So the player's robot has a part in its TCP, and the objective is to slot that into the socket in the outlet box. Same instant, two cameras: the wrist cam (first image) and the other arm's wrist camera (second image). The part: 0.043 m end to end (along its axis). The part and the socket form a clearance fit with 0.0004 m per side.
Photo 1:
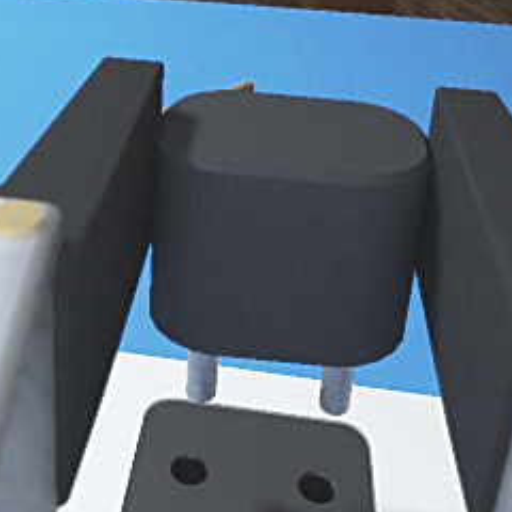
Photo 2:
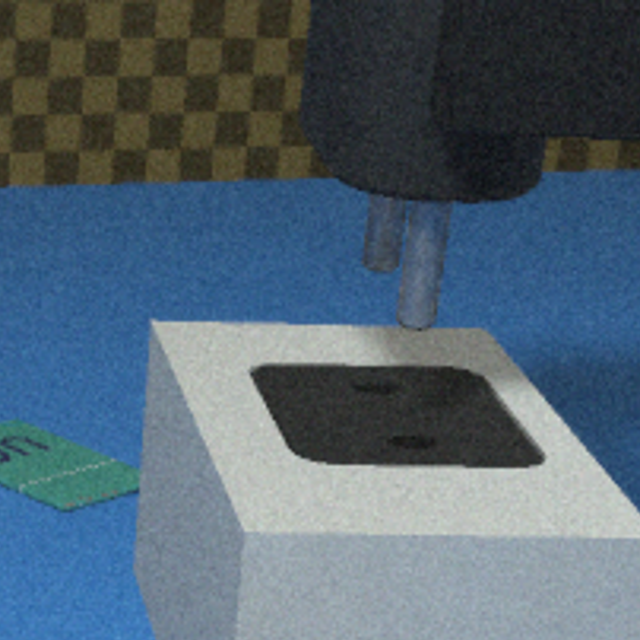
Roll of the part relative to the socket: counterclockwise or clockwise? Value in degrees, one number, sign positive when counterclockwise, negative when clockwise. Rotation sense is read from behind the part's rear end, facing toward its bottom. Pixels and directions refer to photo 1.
0
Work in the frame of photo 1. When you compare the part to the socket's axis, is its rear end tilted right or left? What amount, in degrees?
3° left
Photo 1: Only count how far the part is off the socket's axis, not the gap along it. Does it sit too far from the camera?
Yes.
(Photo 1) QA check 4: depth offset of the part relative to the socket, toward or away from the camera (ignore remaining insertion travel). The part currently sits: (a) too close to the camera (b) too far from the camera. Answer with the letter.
b
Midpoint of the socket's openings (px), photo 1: (254,478)
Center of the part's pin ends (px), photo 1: (267,401)
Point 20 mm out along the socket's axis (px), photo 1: (272,370)
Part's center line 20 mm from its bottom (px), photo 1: (279,283)
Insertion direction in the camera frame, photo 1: [-0.13, 0.91, 0.39]
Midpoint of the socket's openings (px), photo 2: (392,412)
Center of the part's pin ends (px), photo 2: (396,295)
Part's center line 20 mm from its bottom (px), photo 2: (420,119)
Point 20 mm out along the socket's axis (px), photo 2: (412,241)
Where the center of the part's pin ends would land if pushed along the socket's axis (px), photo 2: (383,412)
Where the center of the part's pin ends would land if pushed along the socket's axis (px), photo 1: (254,473)
